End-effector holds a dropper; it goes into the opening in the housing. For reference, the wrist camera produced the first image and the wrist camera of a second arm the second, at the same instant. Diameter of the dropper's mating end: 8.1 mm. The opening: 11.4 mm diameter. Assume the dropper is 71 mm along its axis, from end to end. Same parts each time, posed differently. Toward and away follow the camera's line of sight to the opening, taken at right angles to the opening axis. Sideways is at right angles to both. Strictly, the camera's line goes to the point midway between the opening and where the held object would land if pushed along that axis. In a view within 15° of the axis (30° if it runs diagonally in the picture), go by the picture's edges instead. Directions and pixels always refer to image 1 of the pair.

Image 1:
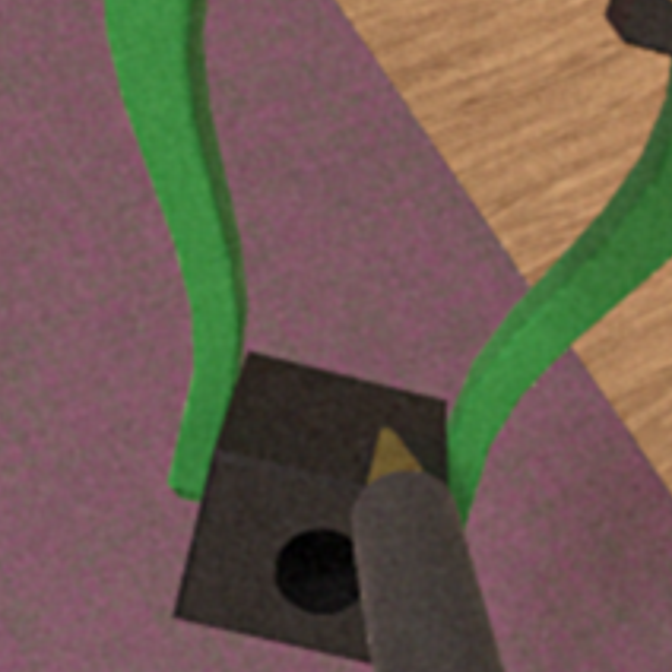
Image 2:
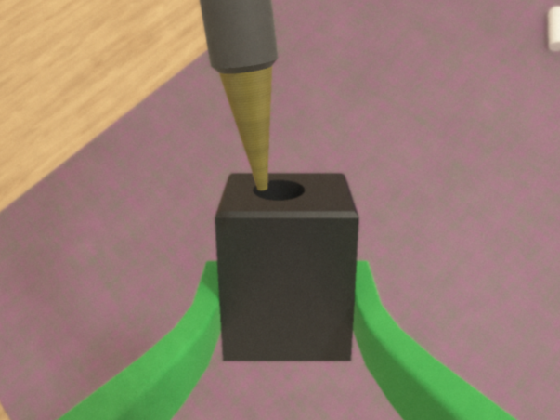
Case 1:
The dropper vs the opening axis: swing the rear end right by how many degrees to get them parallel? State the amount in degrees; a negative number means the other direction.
-7
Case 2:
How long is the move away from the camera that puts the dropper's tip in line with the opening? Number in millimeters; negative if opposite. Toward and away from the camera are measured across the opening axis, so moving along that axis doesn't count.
22.2
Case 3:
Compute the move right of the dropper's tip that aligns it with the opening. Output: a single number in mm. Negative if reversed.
-5.4
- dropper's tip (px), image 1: [386, 435]

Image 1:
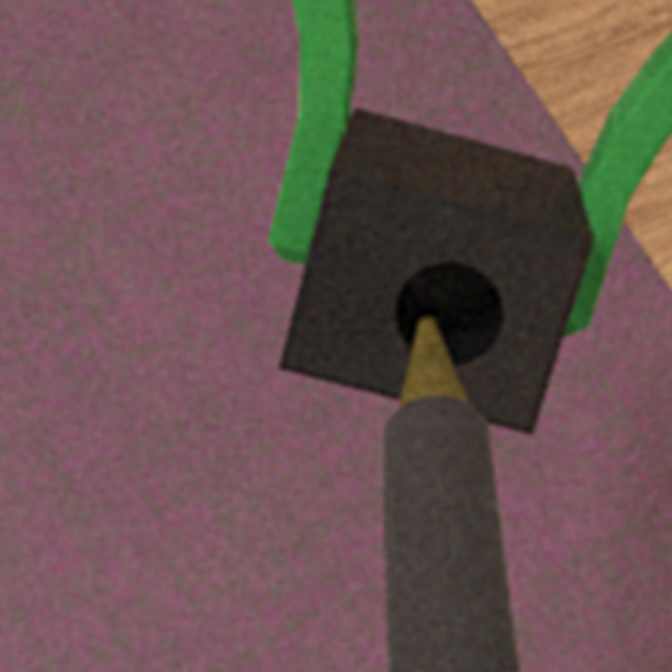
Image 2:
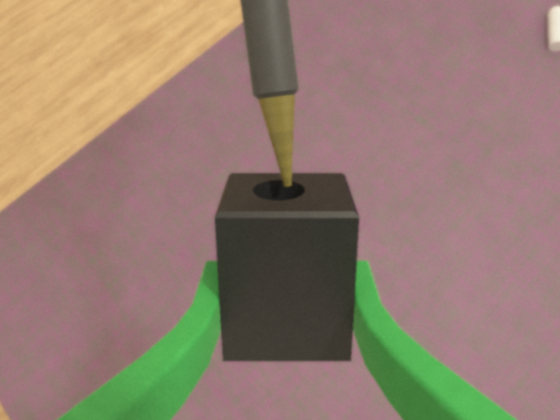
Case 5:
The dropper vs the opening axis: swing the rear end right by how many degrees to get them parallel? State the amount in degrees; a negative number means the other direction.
-5
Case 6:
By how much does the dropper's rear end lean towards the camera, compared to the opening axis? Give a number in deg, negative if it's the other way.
-13
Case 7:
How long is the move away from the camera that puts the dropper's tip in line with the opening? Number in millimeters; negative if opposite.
-1.2
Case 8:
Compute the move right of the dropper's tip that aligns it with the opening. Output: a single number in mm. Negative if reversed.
2.2
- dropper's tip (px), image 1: [427, 324]

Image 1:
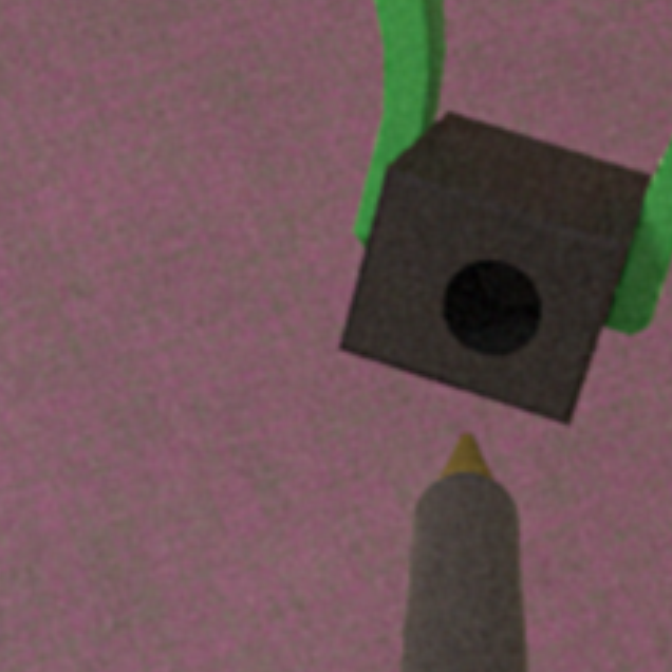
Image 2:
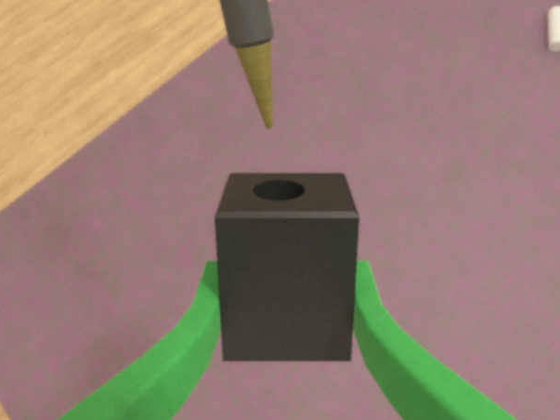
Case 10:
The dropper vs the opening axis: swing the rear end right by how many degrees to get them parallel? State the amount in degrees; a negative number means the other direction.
-9
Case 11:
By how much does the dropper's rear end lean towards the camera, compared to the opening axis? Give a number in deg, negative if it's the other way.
5
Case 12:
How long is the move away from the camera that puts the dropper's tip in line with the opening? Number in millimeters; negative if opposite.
-10.6
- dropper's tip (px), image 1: [466, 438]

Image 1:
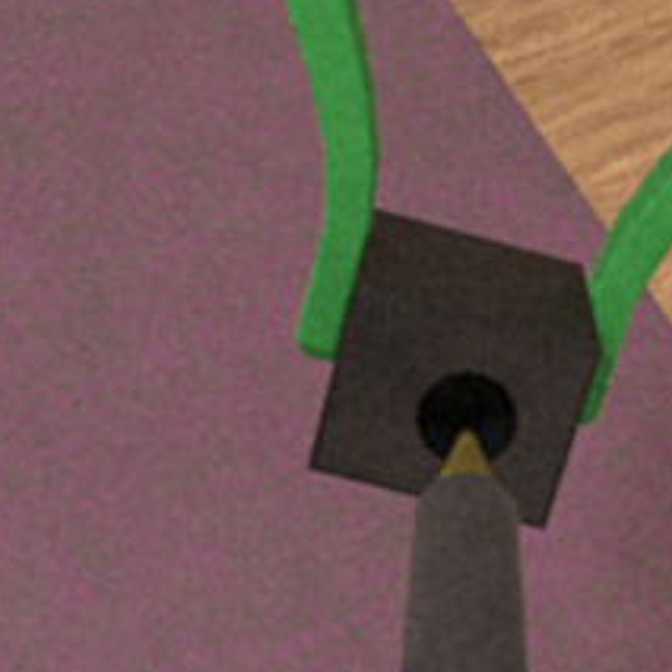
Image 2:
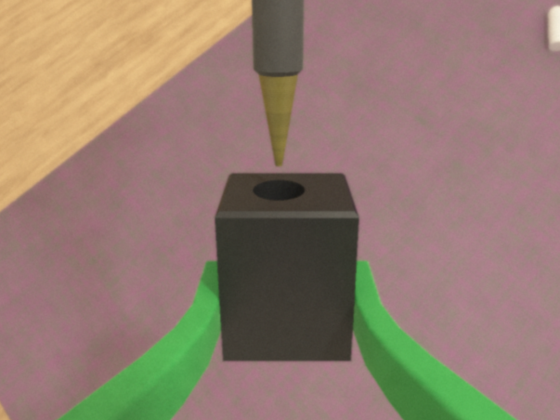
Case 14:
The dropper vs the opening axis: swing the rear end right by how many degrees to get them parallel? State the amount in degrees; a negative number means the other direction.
0
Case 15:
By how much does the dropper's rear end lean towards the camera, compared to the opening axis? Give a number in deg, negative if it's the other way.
0
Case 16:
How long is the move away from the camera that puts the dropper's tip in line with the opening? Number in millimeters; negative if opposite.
0.0
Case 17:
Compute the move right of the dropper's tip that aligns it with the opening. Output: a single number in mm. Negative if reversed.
0.0
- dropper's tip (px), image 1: [466, 438]

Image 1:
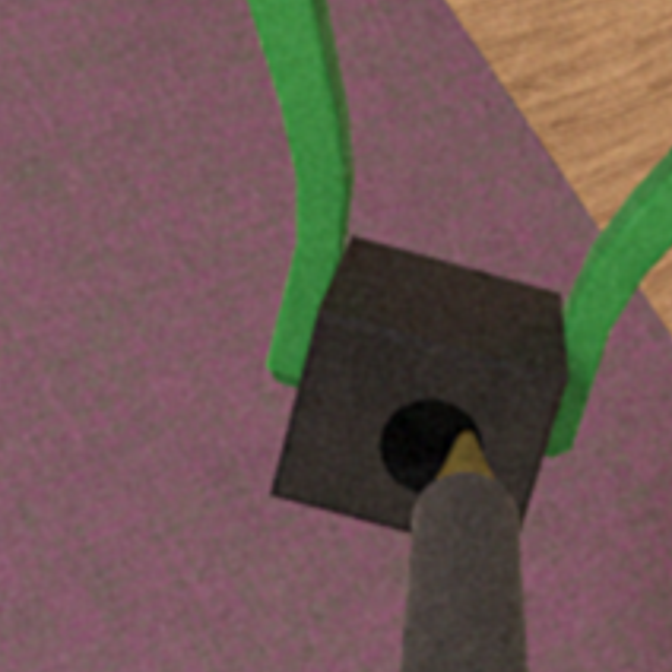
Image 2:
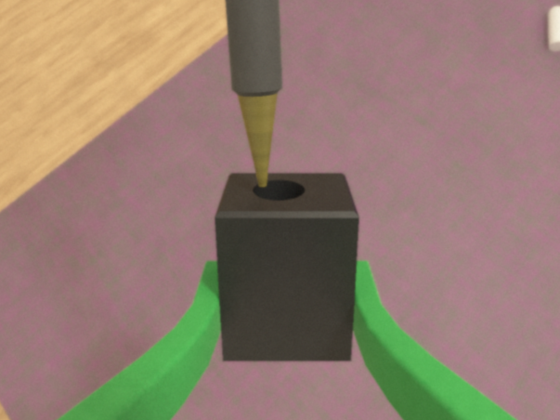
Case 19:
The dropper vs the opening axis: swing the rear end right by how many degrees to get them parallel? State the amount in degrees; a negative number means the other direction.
-2
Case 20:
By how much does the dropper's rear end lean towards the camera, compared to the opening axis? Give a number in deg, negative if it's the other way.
-1
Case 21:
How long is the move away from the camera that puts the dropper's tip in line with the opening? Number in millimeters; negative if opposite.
2.3
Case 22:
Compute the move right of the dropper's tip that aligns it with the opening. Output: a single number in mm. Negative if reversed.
-3.8
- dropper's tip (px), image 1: [466, 438]
